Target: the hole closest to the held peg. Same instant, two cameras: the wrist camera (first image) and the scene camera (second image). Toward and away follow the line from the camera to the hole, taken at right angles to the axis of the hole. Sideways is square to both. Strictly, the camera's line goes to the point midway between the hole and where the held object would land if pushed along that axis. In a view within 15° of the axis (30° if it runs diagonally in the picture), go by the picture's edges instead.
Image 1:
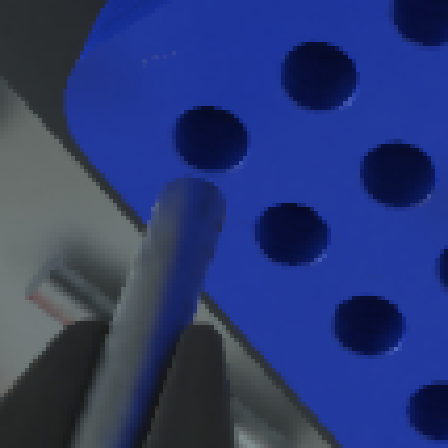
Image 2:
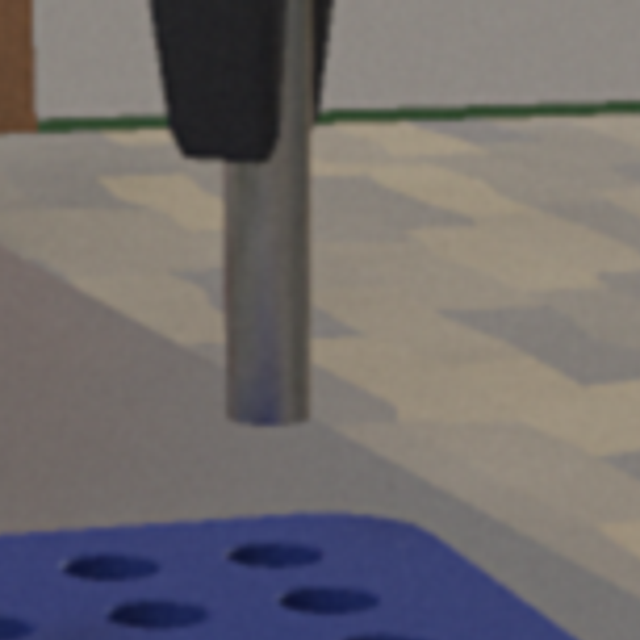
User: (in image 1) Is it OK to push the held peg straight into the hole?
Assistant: Yes. It's lined up and straight, so guide it straight in.
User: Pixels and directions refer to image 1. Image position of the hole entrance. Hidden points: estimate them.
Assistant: (210, 140)
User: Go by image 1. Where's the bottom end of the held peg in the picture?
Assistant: (192, 205)
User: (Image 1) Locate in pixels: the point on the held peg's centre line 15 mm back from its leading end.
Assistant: (151, 325)
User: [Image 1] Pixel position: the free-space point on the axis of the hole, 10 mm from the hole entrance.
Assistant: (186, 211)
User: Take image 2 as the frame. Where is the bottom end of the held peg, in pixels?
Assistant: (268, 416)
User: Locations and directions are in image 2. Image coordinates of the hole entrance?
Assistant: (274, 554)
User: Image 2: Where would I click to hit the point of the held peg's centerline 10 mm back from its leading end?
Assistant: (267, 254)
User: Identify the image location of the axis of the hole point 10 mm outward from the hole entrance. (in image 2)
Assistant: (273, 397)
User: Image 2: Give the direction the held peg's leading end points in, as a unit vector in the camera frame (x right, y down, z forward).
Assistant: [-0.04, 0.92, 0.38]
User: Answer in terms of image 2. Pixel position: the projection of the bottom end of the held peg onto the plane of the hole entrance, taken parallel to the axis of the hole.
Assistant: (269, 554)
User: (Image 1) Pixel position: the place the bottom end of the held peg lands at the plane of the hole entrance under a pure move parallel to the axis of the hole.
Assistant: (213, 144)
